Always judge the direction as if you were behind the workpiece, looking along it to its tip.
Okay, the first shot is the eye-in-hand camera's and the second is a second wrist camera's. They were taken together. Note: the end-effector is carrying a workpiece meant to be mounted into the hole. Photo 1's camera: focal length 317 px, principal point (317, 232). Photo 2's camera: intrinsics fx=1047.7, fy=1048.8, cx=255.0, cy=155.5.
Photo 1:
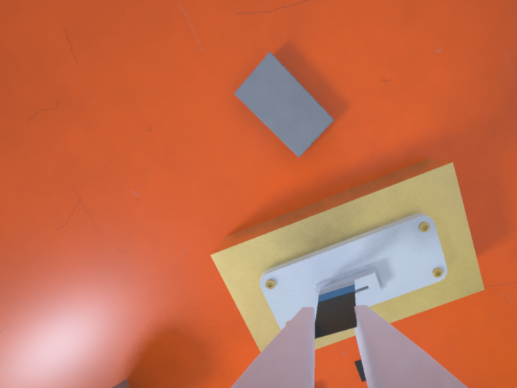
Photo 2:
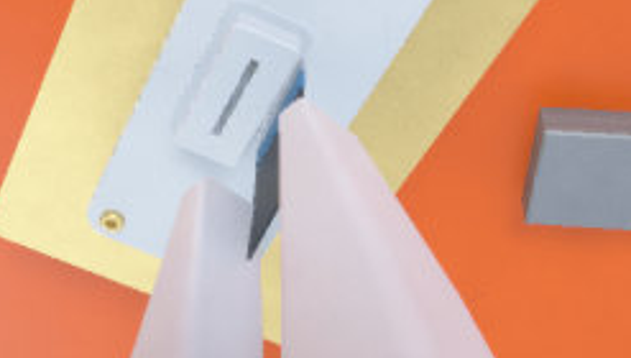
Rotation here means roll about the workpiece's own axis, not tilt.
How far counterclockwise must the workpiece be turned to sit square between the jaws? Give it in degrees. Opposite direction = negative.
-19.8
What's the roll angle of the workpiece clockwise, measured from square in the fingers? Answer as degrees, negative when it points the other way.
-19.8
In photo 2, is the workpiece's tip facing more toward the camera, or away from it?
away
